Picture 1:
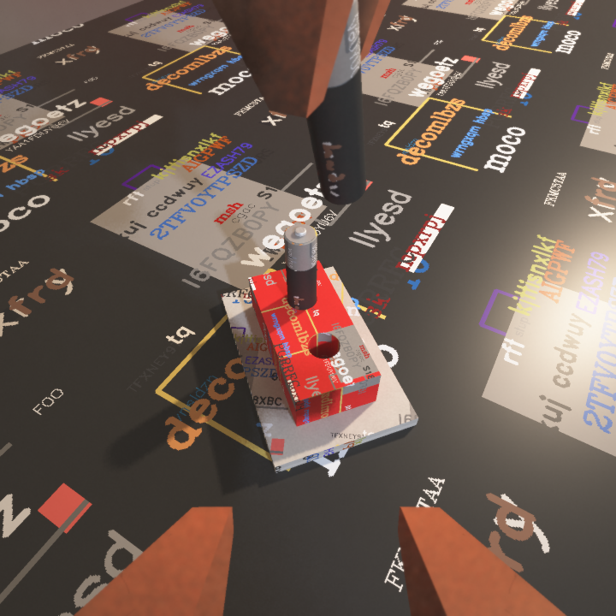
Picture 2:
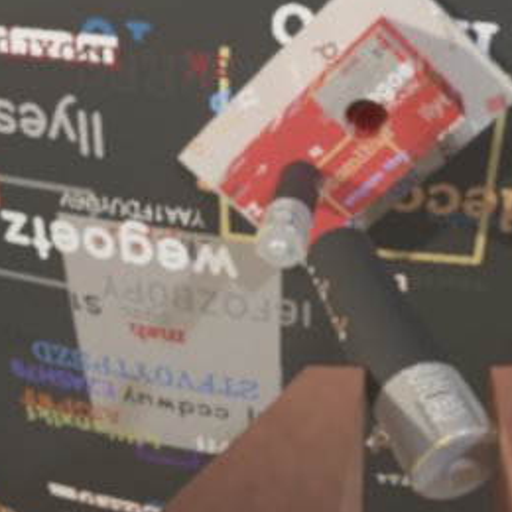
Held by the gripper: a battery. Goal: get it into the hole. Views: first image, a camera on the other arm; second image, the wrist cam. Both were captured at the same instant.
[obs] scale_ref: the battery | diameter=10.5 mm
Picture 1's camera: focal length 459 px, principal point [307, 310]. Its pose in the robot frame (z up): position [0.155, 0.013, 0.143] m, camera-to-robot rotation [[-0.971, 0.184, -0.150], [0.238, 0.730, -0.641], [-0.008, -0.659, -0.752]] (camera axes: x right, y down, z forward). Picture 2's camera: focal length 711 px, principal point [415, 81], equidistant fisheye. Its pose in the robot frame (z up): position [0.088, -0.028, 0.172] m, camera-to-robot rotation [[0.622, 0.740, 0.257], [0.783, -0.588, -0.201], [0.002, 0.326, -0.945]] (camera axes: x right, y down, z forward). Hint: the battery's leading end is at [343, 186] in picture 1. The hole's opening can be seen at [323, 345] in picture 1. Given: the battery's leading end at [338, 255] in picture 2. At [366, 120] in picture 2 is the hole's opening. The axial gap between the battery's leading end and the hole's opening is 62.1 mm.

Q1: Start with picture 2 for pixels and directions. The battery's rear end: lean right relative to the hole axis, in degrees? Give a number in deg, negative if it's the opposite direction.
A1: 21

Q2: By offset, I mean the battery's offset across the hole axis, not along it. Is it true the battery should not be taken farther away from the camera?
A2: No

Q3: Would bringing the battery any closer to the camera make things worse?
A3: Yes

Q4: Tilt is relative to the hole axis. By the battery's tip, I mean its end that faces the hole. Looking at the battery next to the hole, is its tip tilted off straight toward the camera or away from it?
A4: Its tip is tilted off away from the camera.

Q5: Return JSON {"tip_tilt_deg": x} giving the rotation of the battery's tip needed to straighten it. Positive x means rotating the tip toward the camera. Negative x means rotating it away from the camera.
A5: {"tip_tilt_deg": 5}

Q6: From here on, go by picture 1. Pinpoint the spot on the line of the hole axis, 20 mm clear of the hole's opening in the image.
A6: [325, 305]

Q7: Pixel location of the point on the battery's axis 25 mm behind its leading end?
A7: [332, 100]

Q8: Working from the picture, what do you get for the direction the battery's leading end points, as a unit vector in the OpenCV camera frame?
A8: [0.15, 0.36, 0.92]

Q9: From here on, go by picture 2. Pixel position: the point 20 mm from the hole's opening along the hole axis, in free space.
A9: [359, 157]

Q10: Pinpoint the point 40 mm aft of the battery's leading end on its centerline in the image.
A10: [445, 442]

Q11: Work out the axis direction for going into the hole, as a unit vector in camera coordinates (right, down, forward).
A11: [0.00, -0.33, 0.95]

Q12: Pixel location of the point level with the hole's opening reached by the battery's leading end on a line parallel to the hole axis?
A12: [365, 105]

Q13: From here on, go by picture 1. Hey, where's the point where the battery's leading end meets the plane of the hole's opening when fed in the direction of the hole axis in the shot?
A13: [334, 348]

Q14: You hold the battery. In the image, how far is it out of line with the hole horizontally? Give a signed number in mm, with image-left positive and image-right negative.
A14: -3 mm

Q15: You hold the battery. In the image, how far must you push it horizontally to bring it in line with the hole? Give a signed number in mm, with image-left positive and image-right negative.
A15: +3 mm
